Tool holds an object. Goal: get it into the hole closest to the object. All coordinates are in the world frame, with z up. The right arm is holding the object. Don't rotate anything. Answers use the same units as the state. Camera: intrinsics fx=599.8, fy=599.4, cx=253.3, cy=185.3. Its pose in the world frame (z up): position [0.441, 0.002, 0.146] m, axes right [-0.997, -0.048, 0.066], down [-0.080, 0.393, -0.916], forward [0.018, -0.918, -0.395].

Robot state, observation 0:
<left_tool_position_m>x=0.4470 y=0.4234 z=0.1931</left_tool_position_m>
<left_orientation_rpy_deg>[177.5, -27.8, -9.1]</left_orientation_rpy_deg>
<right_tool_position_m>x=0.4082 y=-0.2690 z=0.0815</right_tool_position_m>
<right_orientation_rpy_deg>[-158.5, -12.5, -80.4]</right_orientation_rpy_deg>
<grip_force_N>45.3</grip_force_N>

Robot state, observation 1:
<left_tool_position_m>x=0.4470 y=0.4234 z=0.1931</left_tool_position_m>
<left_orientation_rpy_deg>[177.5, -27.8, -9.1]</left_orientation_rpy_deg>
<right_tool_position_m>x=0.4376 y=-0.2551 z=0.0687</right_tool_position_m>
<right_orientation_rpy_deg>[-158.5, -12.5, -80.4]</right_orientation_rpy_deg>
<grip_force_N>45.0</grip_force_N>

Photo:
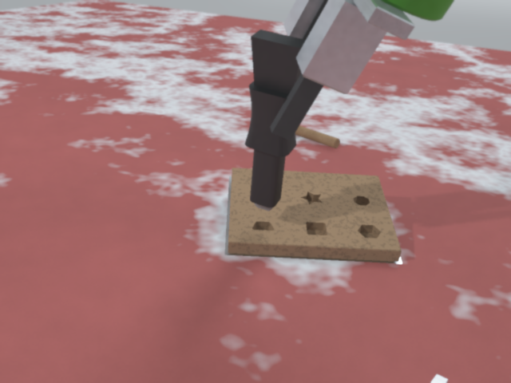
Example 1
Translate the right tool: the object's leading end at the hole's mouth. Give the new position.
x=0.4375 y=-0.2555 z=0.0581

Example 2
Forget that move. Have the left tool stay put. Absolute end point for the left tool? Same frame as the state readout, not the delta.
x=0.4470 y=0.4234 z=0.1931

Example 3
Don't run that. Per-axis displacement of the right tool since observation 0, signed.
x=0.0294 y=0.0139 z=-0.0128
